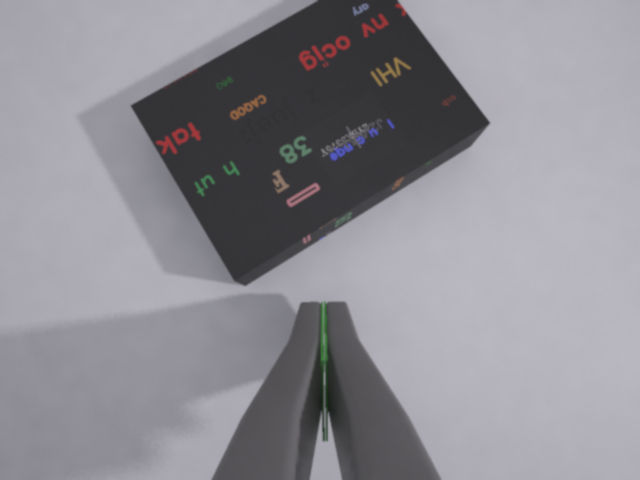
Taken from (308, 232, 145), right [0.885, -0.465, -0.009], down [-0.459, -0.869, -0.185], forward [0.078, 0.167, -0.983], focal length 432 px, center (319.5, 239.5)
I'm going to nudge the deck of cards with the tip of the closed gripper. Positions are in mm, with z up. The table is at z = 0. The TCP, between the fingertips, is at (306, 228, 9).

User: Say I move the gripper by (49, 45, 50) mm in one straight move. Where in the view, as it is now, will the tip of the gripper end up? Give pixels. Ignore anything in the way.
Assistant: (423, 52)

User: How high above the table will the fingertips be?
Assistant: 60 mm

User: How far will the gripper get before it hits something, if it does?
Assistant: All the way
